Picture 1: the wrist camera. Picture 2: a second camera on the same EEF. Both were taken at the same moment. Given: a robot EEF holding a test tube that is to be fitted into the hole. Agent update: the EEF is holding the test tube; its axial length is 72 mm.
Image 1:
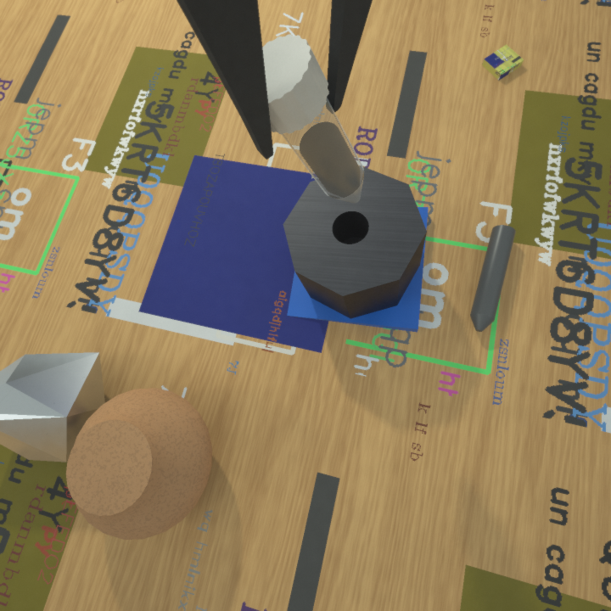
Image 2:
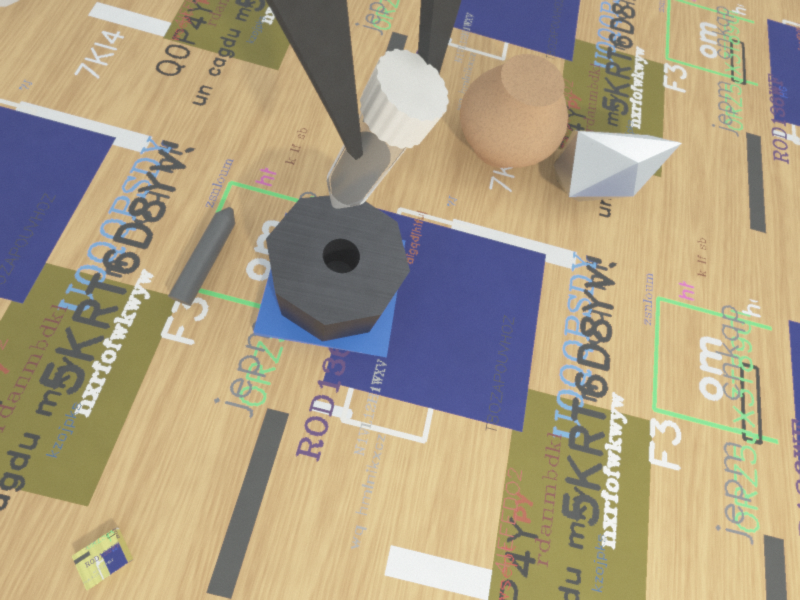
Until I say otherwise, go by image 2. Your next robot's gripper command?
Tilt the test tube's rear end 13.9° left, pivoting on its tip. Shift the test tube 6.1 mm right and 6.8 mm to the near side. Then guide it straight in.
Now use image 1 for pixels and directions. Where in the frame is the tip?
(355, 198)
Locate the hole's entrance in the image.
(350, 227)
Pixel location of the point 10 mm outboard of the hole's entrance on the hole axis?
(348, 218)
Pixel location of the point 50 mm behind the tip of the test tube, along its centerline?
(307, 122)
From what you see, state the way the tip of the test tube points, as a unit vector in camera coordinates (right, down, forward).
[0.42, 0.27, 0.87]
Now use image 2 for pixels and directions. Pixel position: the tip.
(336, 203)
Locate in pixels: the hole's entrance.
(341, 255)
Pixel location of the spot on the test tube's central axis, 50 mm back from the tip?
(382, 134)
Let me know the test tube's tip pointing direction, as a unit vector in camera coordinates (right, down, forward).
[-0.43, 0.24, 0.87]
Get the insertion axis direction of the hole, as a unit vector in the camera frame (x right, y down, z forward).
[-0.20, 0.27, 0.94]
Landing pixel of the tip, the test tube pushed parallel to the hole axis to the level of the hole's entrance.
(331, 242)
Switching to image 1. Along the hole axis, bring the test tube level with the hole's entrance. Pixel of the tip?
(360, 239)
